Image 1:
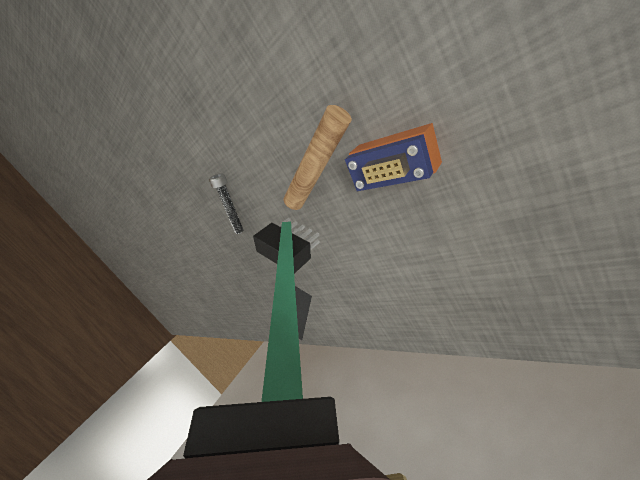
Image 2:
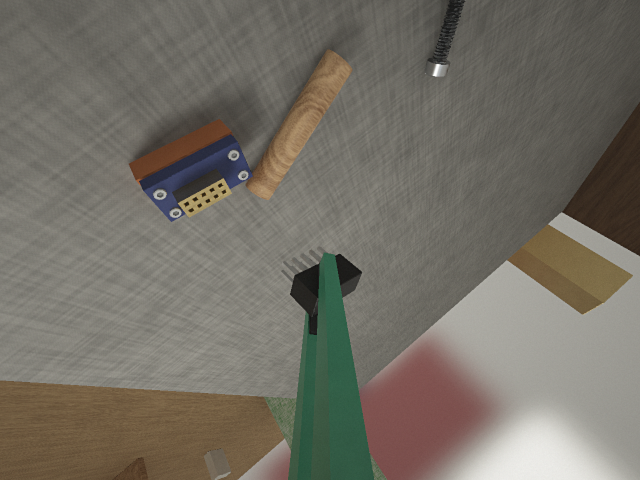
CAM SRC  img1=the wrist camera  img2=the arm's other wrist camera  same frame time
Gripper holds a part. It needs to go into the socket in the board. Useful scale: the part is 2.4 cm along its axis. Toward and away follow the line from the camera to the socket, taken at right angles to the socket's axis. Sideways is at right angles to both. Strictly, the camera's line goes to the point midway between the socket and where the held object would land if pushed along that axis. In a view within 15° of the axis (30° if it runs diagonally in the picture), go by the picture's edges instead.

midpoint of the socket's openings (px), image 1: (382, 172)
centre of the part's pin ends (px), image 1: (303, 229)
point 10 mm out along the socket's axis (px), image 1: (376, 178)
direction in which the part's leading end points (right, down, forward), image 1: [0.61, -0.54, 0.57]
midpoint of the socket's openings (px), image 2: (206, 198)
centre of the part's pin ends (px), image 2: (300, 259)
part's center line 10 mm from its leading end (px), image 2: (315, 273)
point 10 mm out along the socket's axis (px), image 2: (212, 208)
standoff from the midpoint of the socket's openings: 67.5 mm
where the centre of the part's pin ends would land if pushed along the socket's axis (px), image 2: (238, 181)
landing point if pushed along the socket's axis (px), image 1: (356, 177)
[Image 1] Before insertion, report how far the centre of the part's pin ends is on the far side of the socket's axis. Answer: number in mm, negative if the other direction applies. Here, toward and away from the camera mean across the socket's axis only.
16.9
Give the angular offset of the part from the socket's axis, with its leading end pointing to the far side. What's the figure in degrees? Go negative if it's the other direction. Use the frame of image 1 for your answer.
-6
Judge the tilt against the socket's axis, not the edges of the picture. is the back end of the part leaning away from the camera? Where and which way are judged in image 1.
yes
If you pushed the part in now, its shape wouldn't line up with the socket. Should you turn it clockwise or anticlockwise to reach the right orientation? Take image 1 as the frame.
Turn it anticlockwise.
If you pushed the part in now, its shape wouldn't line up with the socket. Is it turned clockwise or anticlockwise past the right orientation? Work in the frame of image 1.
It's turned clockwise past it.
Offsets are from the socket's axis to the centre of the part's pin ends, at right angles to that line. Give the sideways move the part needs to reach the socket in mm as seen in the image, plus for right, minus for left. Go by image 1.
+10.4 mm
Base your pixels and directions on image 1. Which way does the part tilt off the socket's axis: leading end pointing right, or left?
right
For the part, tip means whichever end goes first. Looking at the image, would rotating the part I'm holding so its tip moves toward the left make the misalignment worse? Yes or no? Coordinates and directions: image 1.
No
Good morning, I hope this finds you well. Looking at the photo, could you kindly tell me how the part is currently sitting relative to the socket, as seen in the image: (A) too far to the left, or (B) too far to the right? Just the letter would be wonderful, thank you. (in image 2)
B
